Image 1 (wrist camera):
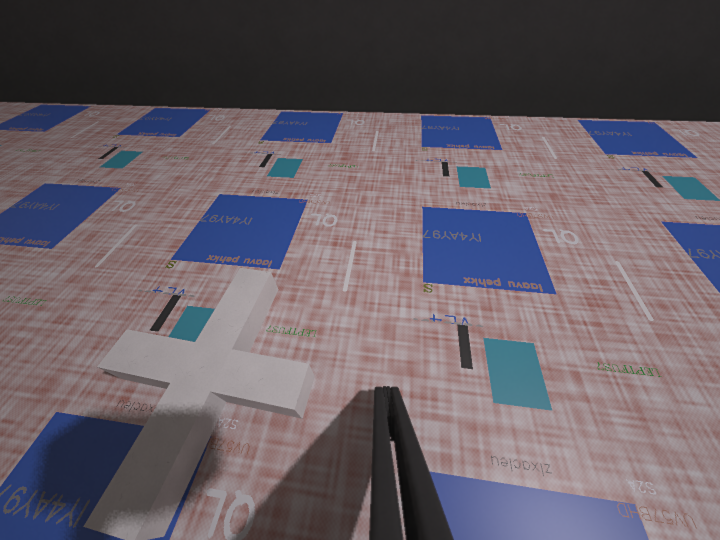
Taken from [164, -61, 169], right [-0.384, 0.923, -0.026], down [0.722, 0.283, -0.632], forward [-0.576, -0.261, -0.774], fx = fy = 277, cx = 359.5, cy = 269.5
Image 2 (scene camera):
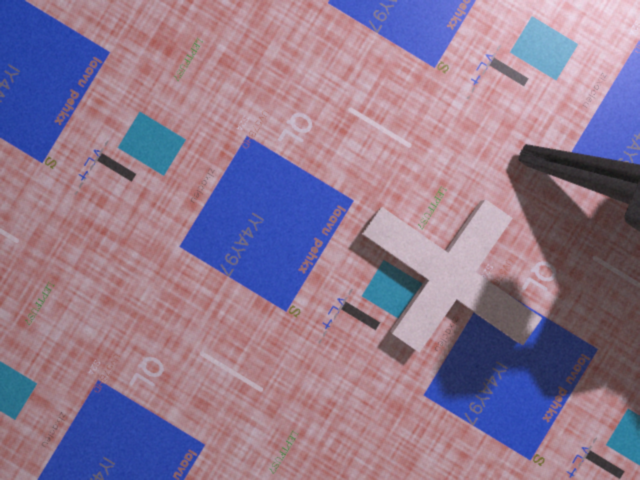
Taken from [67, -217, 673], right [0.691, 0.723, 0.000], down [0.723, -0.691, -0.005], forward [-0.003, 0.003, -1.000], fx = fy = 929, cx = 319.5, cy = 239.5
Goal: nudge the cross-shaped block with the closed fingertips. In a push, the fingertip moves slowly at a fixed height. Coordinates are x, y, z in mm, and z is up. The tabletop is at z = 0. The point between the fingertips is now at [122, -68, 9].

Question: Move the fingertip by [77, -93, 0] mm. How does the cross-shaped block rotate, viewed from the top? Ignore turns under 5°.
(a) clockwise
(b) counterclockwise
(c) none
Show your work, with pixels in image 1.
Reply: The push goes from [386, 396] to [144, 478].
In image 1, it goes mostly left.
The center of mass is at [210, 371].
The push's line passes below the center of mass.
Pushing left, below the center of mass, turns it clockwise.
Answer: a

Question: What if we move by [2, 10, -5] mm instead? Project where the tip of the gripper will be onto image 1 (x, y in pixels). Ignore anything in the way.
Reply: [402, 410]
